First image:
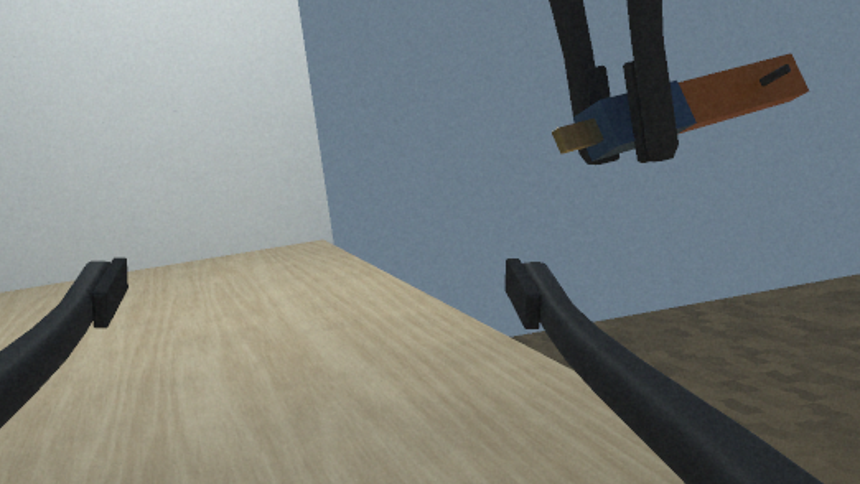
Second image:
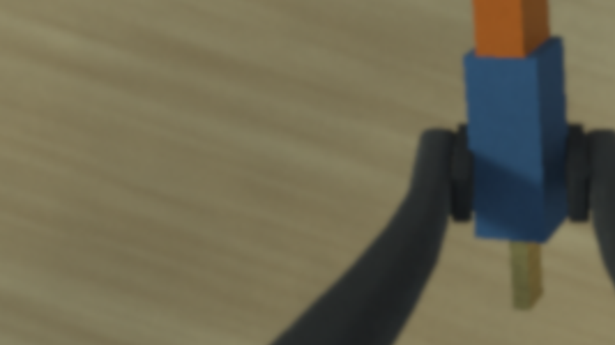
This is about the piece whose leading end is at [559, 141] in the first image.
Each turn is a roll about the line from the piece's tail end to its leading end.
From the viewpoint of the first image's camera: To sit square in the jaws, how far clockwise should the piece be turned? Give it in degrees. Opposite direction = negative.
+19.3
